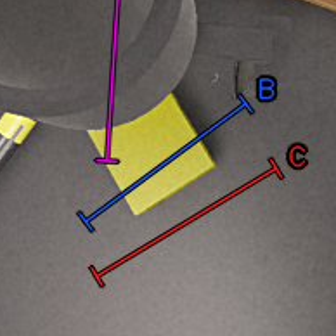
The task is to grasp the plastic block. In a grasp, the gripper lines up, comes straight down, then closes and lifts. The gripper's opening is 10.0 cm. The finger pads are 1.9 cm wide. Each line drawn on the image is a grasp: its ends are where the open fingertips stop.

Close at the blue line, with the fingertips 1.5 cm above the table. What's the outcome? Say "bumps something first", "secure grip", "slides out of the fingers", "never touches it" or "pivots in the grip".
secure grip
